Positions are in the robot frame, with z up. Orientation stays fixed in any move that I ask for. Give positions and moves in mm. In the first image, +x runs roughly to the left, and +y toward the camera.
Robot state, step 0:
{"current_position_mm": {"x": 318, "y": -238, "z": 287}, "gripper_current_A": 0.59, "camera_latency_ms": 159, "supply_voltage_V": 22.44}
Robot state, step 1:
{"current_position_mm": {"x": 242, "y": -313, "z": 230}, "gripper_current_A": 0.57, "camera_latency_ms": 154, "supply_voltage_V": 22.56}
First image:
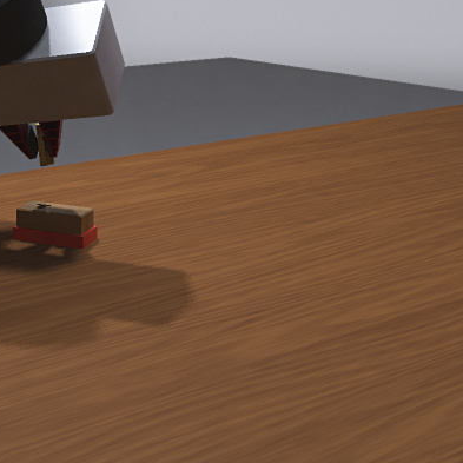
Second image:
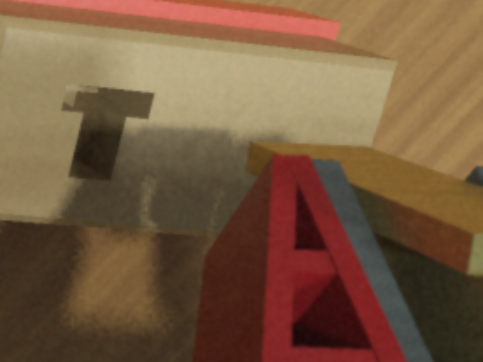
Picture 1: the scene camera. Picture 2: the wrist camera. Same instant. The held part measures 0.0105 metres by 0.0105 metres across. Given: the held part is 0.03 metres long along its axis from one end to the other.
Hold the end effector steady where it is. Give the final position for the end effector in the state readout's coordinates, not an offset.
{"x": 242, "y": -313, "z": 230}
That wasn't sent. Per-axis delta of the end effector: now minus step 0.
{"x": -76, "y": -75, "z": -57}
